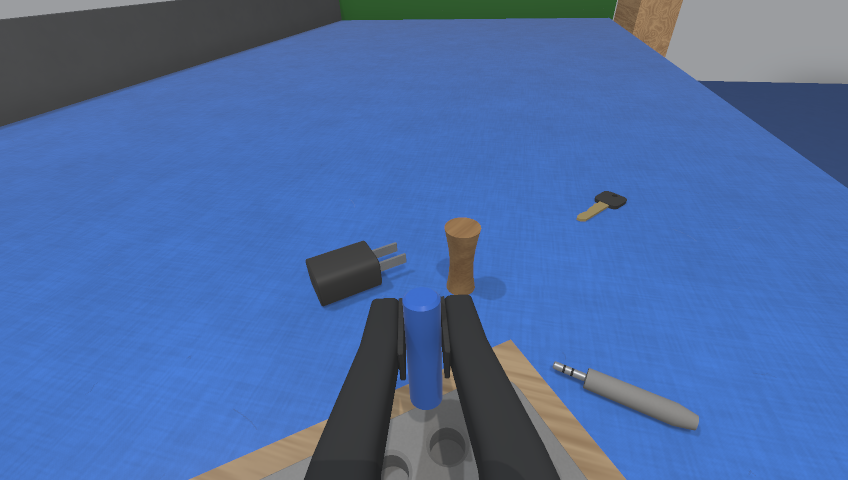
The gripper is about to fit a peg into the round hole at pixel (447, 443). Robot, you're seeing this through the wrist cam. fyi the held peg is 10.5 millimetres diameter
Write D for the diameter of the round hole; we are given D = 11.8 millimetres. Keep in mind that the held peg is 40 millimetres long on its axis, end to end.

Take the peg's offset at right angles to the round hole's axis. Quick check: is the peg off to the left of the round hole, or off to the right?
It's off to the left.
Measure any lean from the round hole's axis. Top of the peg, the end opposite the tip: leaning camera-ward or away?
Away
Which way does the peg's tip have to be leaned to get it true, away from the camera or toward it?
Away
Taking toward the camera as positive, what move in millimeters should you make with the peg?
7.5 mm
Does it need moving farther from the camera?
No.
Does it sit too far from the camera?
Yes.
